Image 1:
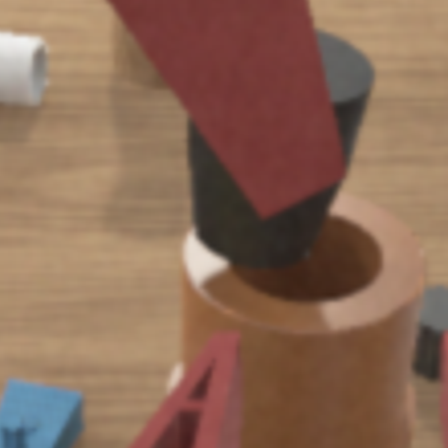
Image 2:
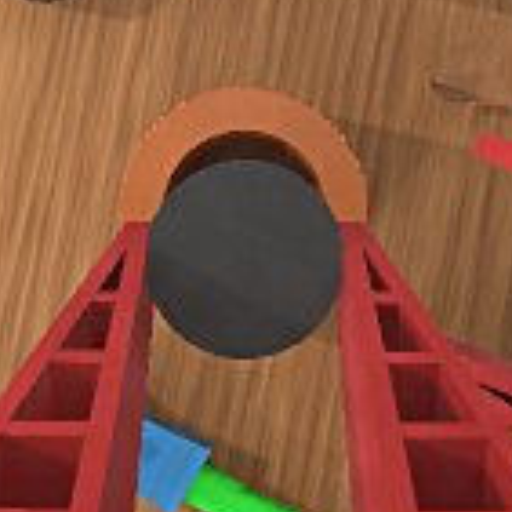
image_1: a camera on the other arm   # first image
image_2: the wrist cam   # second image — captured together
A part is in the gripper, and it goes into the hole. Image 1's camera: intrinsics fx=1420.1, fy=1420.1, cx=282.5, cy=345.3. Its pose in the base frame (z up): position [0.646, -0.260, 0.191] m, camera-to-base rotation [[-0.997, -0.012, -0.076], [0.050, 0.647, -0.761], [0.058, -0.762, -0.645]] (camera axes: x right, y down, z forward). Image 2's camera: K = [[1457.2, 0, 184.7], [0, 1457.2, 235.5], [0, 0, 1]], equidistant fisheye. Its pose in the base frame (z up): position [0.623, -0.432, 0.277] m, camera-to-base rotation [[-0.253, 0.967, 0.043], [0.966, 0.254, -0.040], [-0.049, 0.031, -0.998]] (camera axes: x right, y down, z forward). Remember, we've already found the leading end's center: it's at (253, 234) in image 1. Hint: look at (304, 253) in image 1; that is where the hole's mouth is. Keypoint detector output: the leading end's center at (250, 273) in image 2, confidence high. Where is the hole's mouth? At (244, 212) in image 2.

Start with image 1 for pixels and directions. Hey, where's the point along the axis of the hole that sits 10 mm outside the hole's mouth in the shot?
(309, 199)
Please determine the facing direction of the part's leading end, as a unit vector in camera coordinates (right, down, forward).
[-0.17, 0.79, 0.59]
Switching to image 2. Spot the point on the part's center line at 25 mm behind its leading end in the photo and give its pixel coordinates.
(245, 261)
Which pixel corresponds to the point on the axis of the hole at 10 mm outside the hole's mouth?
(243, 213)
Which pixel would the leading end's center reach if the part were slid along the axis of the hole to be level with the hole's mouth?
(250, 271)
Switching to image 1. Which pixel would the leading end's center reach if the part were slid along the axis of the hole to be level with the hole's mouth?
(251, 265)
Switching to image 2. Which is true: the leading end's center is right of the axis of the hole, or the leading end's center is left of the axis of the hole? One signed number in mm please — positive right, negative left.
0.9
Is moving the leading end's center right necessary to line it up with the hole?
no
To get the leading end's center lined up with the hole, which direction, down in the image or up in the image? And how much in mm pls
up, 8.7 mm
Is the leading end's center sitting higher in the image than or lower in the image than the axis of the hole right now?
lower
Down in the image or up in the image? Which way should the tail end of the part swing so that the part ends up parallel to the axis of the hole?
down
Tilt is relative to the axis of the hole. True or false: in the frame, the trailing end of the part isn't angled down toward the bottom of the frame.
True
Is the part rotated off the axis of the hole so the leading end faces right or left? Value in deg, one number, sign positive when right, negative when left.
1
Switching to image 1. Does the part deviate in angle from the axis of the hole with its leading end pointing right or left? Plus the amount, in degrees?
left, 6 deg
